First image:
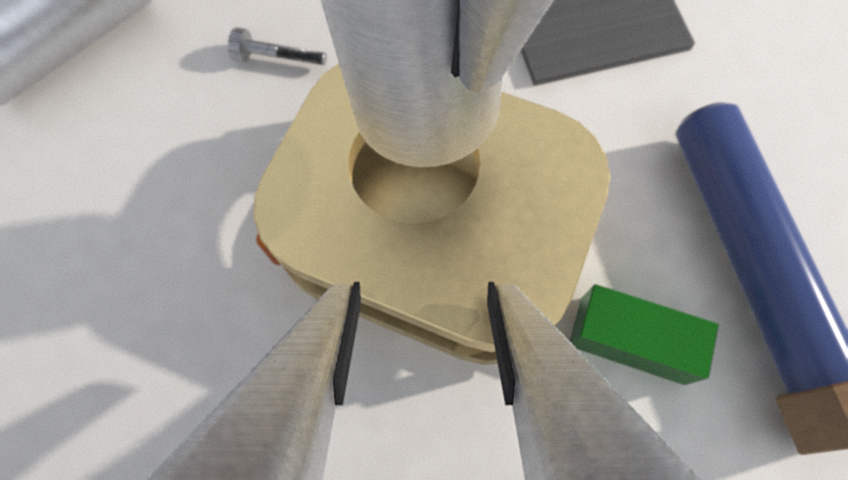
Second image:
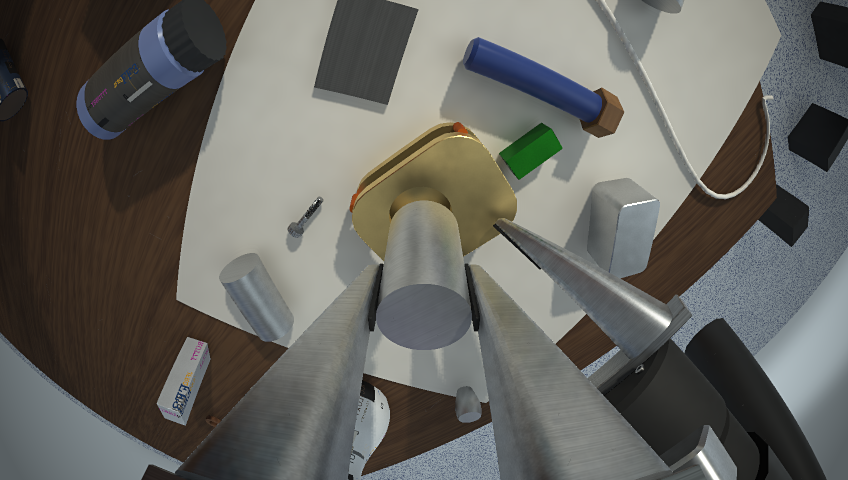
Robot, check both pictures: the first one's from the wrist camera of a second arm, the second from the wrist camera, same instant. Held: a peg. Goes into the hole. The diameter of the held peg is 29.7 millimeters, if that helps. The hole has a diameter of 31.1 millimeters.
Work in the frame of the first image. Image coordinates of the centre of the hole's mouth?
(414, 161)

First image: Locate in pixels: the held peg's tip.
(426, 103)

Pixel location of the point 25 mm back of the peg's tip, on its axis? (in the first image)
(417, 11)

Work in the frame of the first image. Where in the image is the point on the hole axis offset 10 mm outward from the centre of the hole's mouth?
(412, 140)

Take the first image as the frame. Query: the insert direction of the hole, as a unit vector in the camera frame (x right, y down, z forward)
[0.01, 0.34, 0.94]

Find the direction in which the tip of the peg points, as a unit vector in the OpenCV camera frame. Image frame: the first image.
[0.06, 0.40, 0.91]

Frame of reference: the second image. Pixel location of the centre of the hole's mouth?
(420, 215)

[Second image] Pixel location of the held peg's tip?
(423, 231)

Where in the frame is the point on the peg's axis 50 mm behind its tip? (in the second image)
(423, 315)

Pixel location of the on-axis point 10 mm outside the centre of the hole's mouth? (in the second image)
(422, 226)

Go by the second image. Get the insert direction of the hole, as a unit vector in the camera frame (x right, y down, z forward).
[-0.08, -0.53, 0.84]

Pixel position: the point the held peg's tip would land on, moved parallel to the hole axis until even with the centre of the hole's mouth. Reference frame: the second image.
(420, 209)

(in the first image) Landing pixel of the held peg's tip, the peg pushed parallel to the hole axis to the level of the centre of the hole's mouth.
(427, 153)

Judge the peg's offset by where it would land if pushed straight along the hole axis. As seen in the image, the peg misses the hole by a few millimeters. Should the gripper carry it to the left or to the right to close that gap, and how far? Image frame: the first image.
To the left, 3.2 mm

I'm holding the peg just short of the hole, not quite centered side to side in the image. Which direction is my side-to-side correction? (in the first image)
Leftward.

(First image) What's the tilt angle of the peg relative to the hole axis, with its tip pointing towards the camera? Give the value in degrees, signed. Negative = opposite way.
4

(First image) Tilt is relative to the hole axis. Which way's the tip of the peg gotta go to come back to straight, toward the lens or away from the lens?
Away

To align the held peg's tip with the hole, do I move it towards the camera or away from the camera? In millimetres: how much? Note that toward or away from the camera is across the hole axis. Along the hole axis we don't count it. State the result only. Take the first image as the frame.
Towards, 2.1 mm

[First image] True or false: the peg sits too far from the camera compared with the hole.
True

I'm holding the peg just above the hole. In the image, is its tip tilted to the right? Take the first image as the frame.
Yes

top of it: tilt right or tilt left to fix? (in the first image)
right
